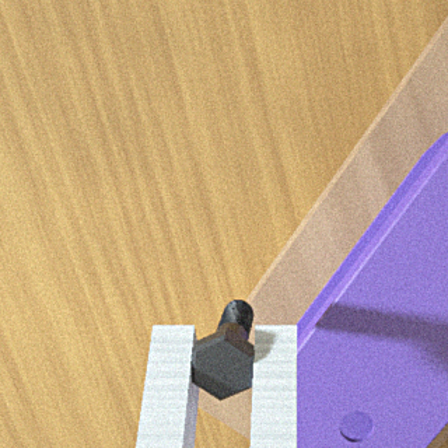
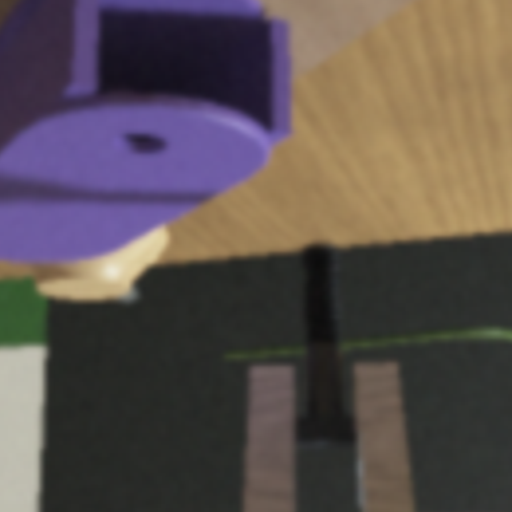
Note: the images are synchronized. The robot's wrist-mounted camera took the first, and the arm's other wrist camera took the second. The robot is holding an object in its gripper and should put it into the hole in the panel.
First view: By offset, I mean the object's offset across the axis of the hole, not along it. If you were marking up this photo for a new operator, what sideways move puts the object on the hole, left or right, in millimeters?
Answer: Right, 23.8 mm

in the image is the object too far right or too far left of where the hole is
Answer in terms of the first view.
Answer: too far left

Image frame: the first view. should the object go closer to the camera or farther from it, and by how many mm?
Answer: farther from the camera, 27.9 mm

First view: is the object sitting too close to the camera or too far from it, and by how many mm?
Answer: too close to the camera, 27.9 mm

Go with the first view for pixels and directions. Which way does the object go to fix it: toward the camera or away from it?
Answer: Away from the camera, 27.9 mm.
